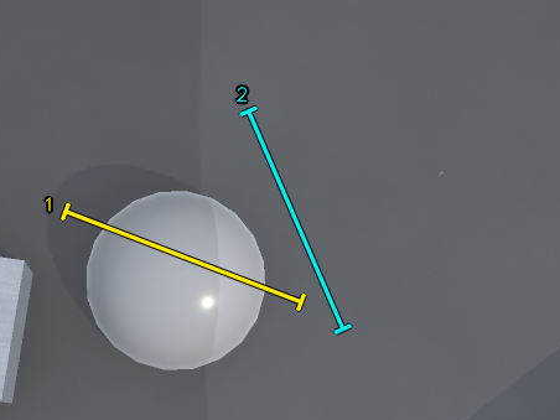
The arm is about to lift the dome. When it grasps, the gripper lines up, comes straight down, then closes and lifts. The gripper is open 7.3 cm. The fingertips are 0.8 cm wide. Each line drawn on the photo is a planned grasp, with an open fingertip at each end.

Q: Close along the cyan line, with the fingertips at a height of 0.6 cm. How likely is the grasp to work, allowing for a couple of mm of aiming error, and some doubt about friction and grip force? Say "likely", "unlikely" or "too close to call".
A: unlikely
